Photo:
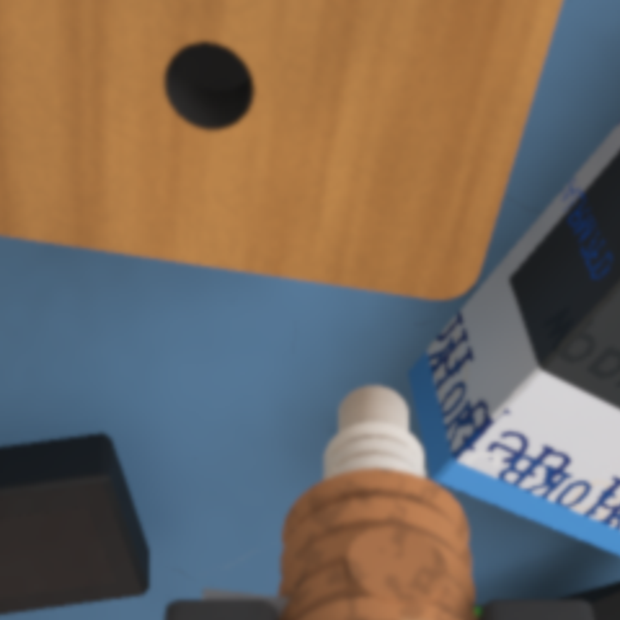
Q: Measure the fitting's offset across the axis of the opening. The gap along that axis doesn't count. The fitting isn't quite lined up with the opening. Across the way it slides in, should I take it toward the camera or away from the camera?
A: toward
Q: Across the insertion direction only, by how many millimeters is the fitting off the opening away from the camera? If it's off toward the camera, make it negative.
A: +28 mm
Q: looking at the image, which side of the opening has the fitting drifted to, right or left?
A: right
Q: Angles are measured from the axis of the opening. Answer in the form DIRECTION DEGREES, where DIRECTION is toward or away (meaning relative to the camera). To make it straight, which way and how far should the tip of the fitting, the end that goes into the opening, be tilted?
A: toward 3.4
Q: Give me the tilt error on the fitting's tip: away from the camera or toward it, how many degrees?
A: Away from the camera, 3.4°
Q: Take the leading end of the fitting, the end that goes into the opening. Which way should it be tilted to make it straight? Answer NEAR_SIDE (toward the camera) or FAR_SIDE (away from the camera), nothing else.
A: NEAR_SIDE
